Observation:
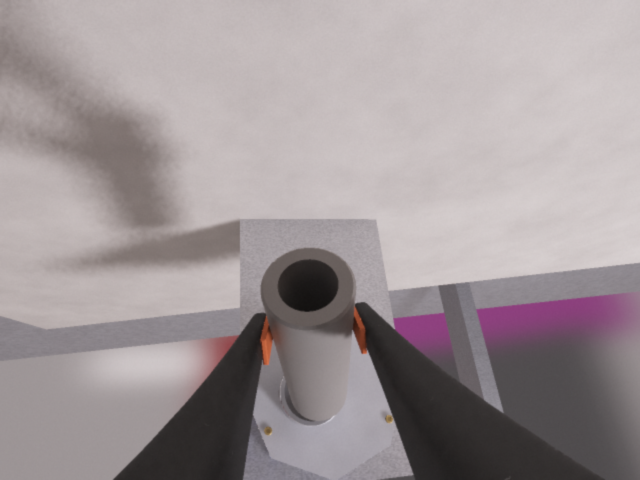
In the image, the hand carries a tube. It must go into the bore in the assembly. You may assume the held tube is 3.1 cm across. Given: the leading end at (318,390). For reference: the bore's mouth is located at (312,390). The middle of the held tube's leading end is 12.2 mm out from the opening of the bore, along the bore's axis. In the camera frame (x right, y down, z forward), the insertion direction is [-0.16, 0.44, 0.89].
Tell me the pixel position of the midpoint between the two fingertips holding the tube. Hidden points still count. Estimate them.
(311,316)

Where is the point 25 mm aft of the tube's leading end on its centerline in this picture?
(316,374)

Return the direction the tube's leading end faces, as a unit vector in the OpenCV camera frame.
[0.03, 0.61, 0.79]

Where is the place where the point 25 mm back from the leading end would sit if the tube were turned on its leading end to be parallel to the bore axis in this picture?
(326,385)

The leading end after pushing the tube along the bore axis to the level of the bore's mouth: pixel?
(315,392)

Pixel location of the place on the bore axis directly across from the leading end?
(315,388)

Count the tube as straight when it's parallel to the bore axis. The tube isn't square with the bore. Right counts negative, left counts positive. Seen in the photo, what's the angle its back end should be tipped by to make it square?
-11°

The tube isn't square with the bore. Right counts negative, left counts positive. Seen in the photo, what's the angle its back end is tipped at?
11°

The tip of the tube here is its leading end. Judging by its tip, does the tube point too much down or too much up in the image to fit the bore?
down
